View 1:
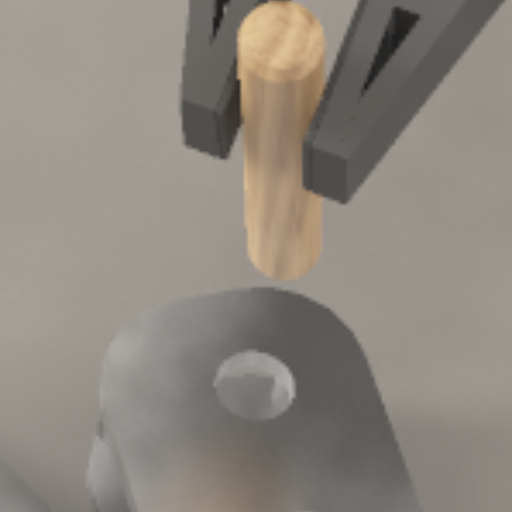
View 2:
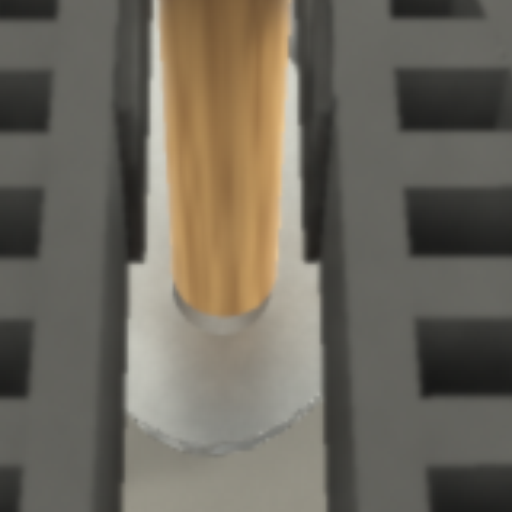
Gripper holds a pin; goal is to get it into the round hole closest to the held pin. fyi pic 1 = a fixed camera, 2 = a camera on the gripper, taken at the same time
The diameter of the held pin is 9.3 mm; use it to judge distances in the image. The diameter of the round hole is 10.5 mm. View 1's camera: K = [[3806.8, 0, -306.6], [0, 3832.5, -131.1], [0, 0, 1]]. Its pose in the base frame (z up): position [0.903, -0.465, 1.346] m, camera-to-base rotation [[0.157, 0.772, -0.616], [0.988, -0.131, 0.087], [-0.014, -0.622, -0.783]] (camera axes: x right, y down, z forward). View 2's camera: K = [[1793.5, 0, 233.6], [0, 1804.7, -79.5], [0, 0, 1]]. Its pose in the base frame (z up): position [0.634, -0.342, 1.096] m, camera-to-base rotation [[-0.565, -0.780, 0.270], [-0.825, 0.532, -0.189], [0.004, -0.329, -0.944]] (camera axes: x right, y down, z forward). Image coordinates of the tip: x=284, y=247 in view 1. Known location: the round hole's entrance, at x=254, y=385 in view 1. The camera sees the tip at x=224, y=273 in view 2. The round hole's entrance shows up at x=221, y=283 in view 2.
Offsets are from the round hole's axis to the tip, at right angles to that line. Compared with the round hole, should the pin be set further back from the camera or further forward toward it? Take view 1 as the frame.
Further forward
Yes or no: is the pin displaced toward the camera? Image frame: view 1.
No
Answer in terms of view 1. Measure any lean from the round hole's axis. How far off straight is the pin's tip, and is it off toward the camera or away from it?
18°, away from the camera
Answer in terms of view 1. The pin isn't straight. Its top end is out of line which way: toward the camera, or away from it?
toward
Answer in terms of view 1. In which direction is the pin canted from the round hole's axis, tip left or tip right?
Right
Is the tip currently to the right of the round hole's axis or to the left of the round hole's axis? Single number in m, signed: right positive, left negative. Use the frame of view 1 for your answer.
0.0003
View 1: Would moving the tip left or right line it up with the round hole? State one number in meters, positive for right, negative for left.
-0.0003
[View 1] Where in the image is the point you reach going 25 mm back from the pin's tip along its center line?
x=283, y=189
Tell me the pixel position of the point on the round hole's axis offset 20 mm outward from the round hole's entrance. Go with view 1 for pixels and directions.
x=270, y=304
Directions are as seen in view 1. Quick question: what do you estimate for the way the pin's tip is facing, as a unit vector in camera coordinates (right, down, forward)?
[0.15, 0.37, 0.92]
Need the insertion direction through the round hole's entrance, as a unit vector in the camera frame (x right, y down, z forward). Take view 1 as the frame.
[0.01, 0.62, 0.78]
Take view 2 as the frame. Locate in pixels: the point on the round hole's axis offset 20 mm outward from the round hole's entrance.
x=221, y=253
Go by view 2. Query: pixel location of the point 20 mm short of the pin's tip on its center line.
x=224, y=159
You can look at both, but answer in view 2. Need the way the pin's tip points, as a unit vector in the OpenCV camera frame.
[0.00, 0.61, 0.79]
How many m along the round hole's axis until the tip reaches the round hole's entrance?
0.0288 m
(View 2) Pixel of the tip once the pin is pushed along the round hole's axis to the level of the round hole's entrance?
x=224, y=314
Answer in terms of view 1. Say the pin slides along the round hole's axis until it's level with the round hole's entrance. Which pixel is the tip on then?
x=261, y=365
